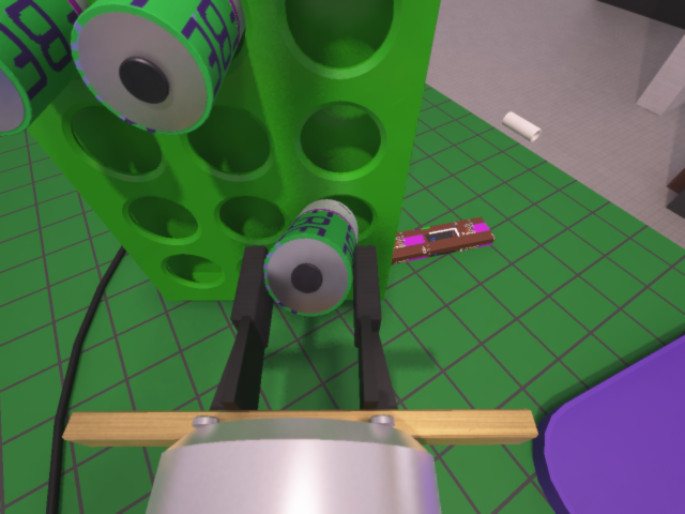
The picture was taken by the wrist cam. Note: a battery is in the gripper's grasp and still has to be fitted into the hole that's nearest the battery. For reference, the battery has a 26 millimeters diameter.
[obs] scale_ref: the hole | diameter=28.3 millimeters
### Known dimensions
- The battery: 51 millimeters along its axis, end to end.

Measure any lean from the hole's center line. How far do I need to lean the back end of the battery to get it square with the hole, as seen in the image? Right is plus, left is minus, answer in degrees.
5°
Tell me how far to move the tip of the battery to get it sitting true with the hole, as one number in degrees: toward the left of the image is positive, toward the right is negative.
5°
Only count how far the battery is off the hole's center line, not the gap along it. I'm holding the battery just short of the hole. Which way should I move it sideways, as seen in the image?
Right.
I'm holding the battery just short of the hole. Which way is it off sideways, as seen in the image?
Left.
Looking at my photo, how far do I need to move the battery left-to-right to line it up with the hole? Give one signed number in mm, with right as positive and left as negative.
+5.9 mm
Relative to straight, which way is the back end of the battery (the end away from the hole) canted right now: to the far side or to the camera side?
Camera side
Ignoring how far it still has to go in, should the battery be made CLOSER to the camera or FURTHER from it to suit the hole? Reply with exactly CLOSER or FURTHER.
FURTHER
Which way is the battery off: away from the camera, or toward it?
toward
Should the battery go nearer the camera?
No
